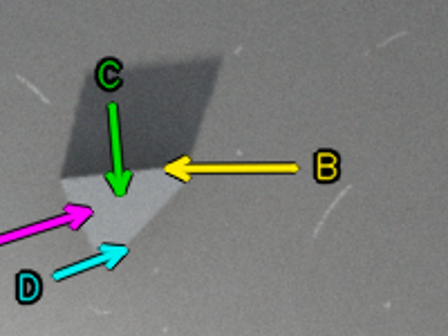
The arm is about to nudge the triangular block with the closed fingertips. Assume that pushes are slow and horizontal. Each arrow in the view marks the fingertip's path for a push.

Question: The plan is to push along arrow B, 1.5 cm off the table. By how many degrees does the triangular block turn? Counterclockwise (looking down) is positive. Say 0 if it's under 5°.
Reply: 13
